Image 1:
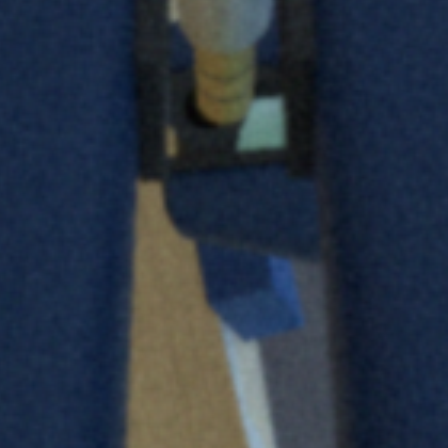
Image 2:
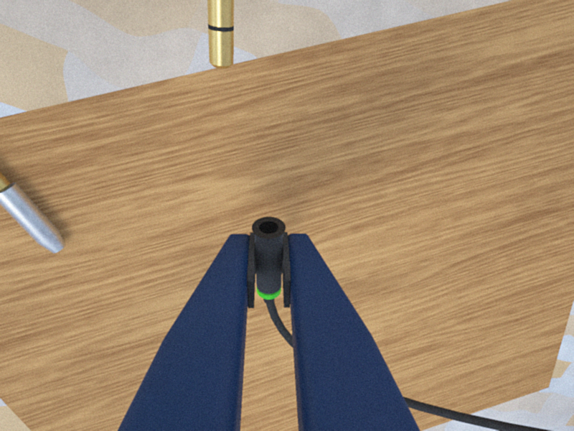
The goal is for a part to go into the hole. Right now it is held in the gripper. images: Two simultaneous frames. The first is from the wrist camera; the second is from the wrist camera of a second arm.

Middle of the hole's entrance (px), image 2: (268, 227)
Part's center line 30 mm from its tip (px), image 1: (223, 7)
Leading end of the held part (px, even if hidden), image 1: (225, 98)
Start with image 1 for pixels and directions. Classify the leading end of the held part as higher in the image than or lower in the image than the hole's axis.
Lower
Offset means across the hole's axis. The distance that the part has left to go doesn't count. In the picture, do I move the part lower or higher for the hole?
Move it higher in the picture.
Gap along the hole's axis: 57.1 mm
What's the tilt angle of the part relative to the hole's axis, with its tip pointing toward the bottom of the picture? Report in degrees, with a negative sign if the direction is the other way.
4
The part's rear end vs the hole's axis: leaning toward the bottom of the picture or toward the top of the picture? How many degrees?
Up, 4°
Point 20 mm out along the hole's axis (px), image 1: (207, 73)
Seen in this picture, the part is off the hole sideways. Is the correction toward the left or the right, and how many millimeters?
Toward the left, 2.3 mm
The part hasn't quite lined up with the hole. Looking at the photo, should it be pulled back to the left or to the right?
It should be pulled back to the left.
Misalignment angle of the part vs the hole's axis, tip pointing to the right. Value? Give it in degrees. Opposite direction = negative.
1
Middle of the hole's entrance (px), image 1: (207, 106)
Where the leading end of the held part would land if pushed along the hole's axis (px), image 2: (234, 230)
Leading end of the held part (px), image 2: (221, 66)
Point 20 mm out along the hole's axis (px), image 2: (268, 181)
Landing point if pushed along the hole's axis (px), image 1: (220, 190)
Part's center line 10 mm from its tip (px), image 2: (221, 24)
